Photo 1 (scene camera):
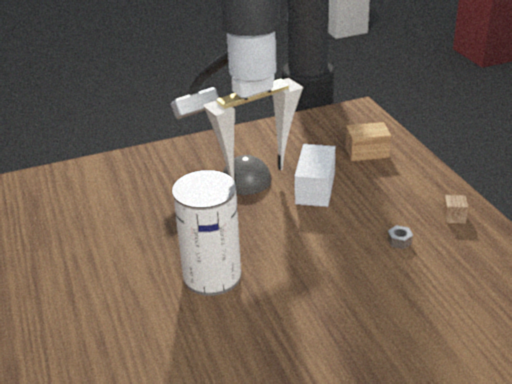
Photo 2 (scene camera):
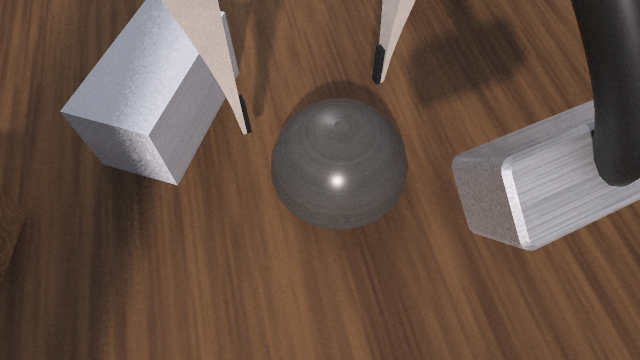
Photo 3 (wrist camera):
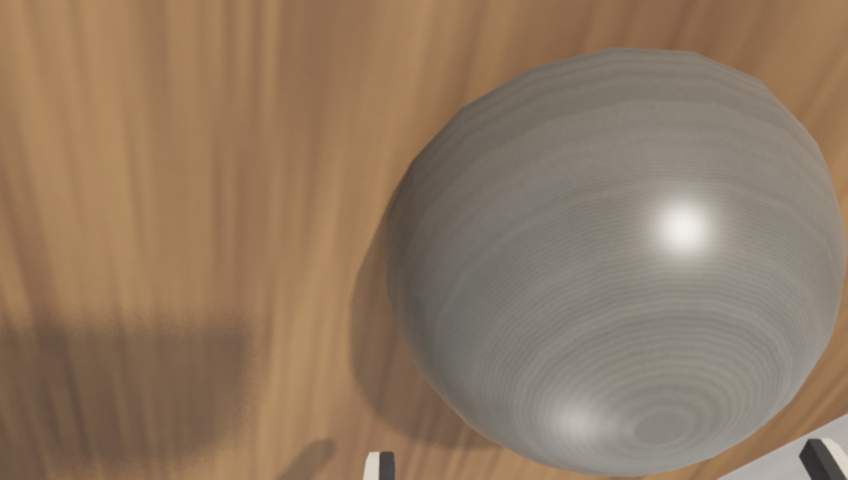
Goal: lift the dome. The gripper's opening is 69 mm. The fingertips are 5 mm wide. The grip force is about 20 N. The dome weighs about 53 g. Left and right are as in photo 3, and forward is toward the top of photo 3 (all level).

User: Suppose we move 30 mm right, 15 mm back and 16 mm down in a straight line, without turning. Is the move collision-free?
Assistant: No
